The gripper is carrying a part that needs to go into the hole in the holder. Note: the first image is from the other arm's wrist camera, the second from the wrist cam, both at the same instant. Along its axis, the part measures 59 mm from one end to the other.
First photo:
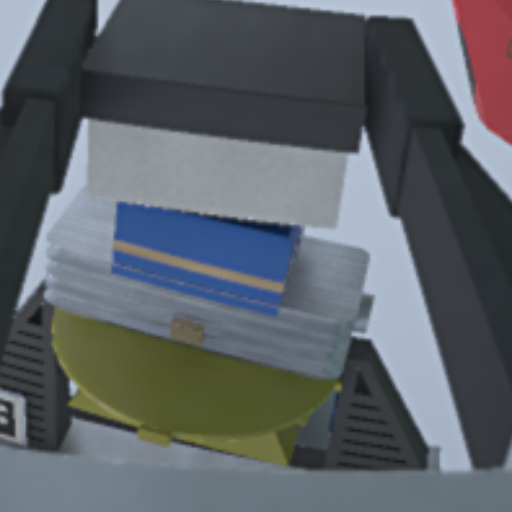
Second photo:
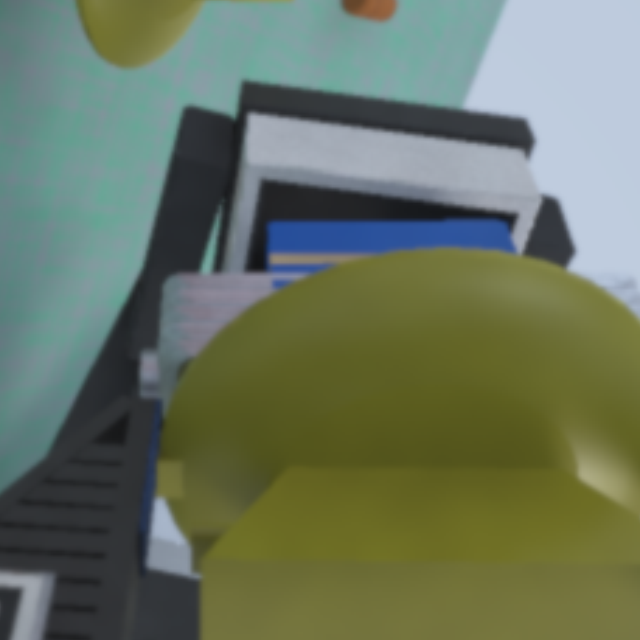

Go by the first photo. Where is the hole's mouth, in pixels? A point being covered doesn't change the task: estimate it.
(222, 164)
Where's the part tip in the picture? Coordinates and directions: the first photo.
(220, 186)
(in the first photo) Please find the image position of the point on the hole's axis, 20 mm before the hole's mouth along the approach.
(214, 255)
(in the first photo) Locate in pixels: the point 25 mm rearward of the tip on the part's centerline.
(204, 292)
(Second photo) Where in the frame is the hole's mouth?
(367, 280)
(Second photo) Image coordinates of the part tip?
(376, 289)
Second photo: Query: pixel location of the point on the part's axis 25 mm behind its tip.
(398, 400)
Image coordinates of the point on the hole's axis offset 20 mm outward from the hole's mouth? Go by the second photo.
(376, 361)
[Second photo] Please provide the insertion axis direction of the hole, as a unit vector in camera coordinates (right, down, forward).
[0.09, -0.65, 0.75]
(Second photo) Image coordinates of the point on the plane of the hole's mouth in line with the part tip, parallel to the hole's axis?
(373, 266)
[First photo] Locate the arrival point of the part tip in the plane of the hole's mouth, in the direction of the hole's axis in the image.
(222, 157)
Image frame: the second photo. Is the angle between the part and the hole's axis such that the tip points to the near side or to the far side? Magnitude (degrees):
1° to the near side
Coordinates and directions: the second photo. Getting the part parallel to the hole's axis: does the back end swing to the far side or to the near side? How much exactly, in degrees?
1° to the near side
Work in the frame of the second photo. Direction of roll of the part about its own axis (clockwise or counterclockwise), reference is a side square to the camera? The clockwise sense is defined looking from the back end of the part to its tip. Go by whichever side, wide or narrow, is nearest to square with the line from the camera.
clockwise
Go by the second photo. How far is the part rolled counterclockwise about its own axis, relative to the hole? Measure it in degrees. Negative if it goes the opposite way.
7
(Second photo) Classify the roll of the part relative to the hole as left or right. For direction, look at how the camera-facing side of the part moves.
left
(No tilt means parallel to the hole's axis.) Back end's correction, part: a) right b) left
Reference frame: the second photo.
b
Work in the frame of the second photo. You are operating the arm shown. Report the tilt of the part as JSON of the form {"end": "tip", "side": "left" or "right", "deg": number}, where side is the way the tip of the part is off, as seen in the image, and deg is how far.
{"end": "tip", "side": "left", "deg": 2}
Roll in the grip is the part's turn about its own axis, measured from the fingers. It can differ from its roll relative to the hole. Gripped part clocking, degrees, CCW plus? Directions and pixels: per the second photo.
+2°
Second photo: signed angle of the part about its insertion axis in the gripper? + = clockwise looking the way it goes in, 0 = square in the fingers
-2°
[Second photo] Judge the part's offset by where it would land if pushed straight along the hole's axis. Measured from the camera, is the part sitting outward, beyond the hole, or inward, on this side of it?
Inward
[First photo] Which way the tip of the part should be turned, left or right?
It should be turned to the left.
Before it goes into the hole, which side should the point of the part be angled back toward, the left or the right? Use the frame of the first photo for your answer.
It should be angled back toward the left.
